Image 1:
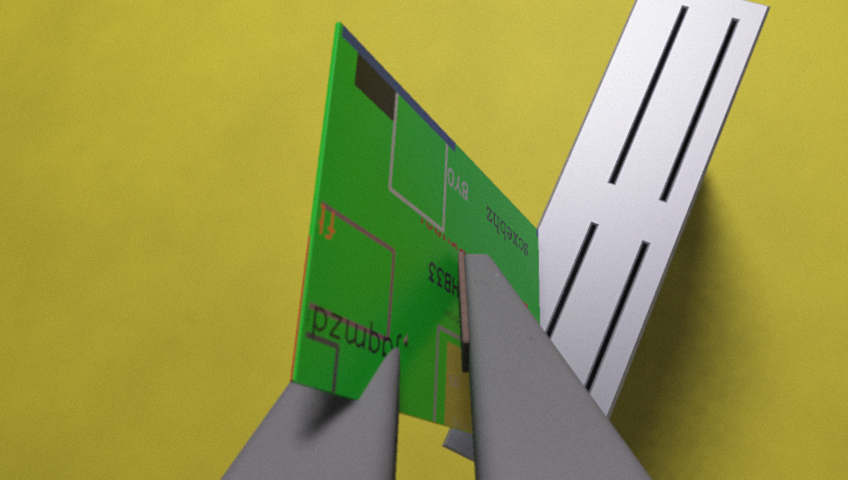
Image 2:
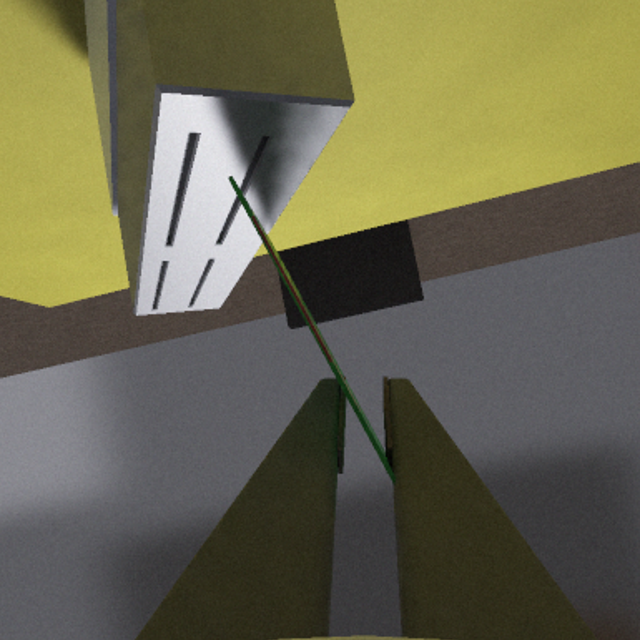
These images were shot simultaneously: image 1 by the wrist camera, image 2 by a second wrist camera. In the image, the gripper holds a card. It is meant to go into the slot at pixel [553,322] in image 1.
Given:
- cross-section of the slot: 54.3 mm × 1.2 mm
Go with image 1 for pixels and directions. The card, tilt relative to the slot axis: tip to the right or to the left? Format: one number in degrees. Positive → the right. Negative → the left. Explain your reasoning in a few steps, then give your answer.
Tip at (538, 334)
50 mm back along its center line: (441, 267)
If it were straight, that would be at (526, 293)
The difference has a component of 86.0 px to the left
At about 5.76 px/mm, that's 86.0 / 5.76 = 14.9 mm
Its back end leans asin(14.9 / 50) = 17° that way, so its tip points to the right
Final answer: +17

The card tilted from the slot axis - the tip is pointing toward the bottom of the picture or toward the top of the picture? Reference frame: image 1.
down

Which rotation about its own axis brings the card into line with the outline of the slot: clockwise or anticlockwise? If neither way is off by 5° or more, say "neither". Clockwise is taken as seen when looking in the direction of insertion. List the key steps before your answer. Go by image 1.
Across its tip, its midline runs from (537, 236) to (540, 446)
Matched to the slot, that would run from (578, 238) to (496, 436)
So it's rolled about 25° anticlockwise
Final answer: clockwise

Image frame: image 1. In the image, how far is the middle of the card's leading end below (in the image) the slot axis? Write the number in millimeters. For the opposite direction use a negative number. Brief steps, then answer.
Tip at (538, 334), slot at (553, 322)
Gap along the axis ≈ 5.9 mm
Pushed straight in, it lands at (539, 338)
Its miss has a component of 15.7 px toward the bottom of the picture
Scale that way ≈ 4.04 px/mm
Offset = 15.7 / 4.04 = 3.9 mm
Final answer: +3.9
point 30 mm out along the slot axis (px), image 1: (550, 299)
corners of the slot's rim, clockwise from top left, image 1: (590, 227), (595, 229), (514, 422), (509, 419)
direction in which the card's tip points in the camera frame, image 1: [0.49, 0.36, 0.80]
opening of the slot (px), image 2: (238, 201)
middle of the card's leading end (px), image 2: (254, 216)
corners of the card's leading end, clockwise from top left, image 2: (228, 179), (233, 177), (270, 240), (267, 241)
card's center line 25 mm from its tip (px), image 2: (307, 314)
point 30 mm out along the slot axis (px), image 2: (260, 326)
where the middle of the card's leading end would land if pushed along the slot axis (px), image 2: (249, 191)
